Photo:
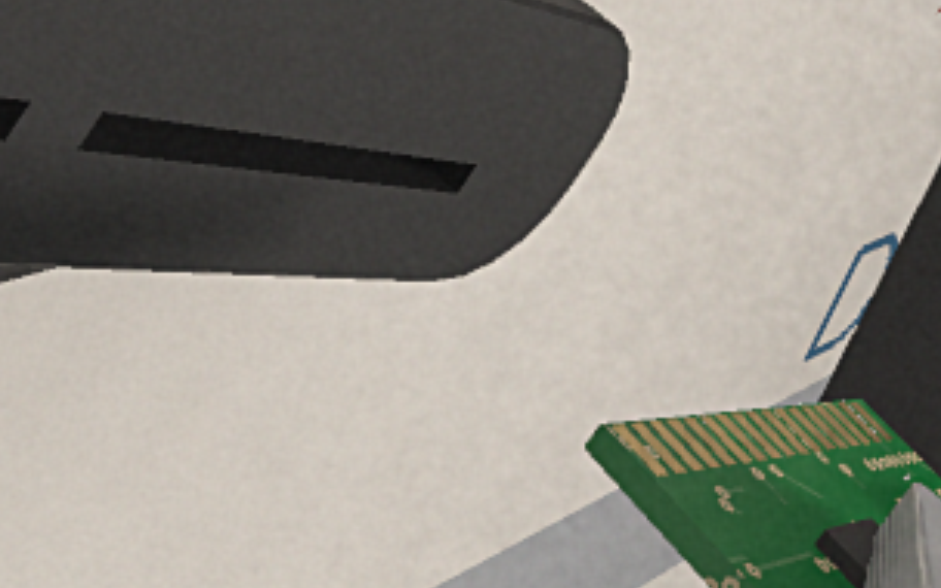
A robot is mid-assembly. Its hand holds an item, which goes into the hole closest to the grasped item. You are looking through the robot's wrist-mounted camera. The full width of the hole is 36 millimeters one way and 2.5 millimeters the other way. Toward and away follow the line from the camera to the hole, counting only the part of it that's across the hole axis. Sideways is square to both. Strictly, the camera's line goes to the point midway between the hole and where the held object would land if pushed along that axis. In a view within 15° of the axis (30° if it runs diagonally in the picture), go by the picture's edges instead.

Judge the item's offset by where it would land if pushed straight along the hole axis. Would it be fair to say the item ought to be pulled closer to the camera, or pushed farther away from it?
pulled
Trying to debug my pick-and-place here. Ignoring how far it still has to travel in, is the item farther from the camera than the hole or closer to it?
Farther
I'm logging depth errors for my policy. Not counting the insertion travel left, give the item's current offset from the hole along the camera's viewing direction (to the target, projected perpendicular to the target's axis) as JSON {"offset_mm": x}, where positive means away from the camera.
{"offset_mm": 6.5}
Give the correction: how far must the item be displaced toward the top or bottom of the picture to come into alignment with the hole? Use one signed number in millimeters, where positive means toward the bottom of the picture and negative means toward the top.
+5.9 mm
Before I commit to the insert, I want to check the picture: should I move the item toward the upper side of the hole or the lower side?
Move it toward the lower side in the picture.
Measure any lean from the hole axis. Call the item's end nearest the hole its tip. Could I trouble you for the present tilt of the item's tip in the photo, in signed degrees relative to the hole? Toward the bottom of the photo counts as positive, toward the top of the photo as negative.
-4°
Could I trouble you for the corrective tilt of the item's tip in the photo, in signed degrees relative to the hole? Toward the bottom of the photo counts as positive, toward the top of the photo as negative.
+4°
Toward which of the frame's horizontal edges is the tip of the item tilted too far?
Toward the top edge
